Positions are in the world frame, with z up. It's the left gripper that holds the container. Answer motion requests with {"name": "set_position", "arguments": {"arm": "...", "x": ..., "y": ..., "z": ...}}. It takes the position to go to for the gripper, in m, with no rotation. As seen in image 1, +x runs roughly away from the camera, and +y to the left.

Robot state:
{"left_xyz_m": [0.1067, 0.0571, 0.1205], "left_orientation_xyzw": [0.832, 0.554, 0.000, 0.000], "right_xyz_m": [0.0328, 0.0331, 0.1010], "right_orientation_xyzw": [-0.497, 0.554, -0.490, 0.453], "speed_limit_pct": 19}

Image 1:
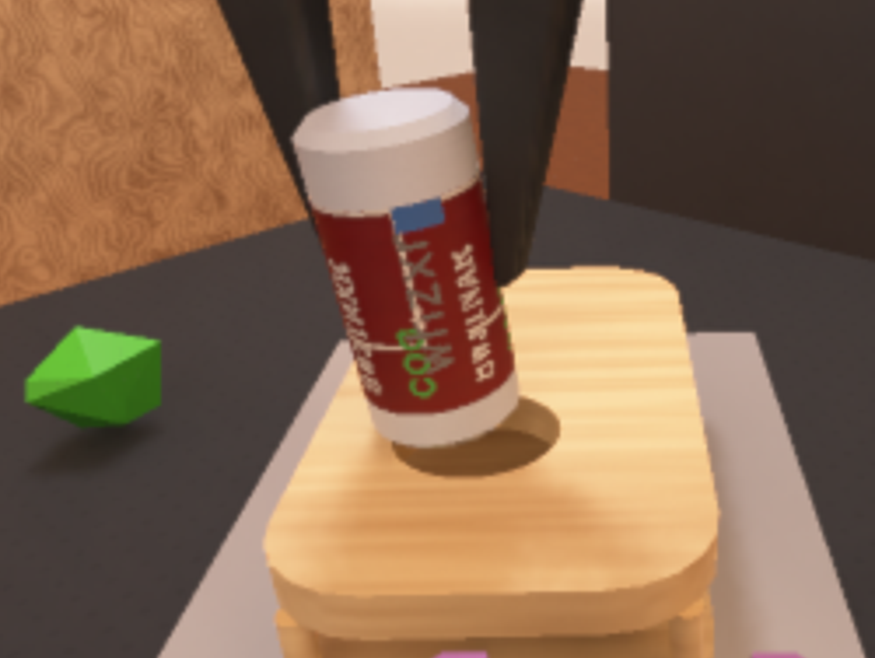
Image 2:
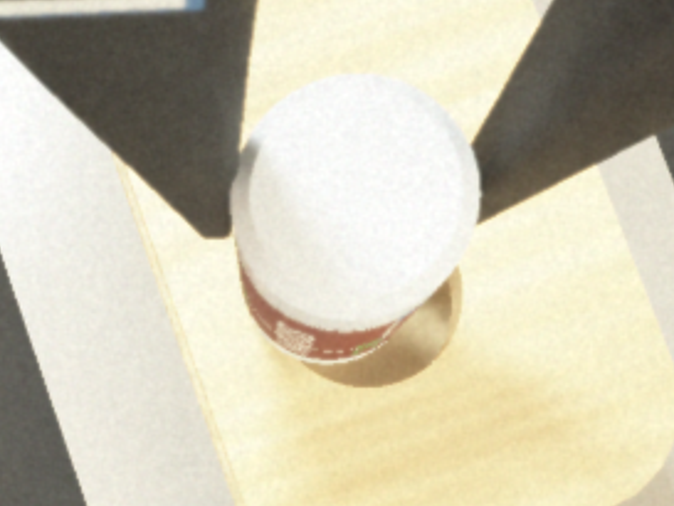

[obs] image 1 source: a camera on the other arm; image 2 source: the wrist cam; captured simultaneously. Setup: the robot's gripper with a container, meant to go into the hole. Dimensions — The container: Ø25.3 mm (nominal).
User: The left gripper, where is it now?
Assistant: [0.1067, 0.0571, 0.1205]

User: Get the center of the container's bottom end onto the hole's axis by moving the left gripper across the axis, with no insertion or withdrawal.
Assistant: {"name": "set_position", "arguments": {"arm": "left", "x": 0.1027, "y": 0.0523, "z": 0.1205}}
